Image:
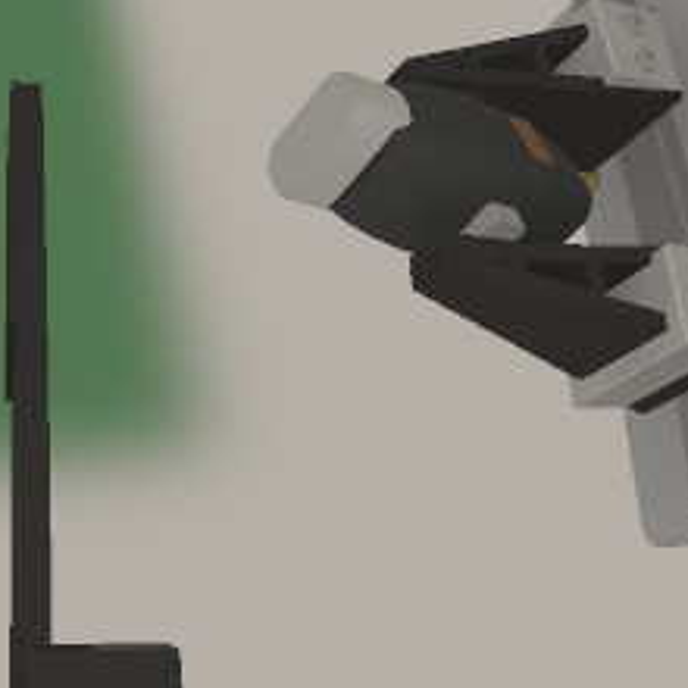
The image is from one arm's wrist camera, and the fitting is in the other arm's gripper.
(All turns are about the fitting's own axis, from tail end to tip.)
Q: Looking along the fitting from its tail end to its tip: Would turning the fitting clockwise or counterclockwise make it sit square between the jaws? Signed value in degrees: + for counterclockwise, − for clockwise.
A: 17
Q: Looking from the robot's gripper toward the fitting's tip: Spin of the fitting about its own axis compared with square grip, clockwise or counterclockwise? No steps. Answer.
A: clockwise
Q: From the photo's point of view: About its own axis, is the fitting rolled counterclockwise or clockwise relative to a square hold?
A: counterclockwise
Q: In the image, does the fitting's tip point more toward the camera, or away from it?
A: toward
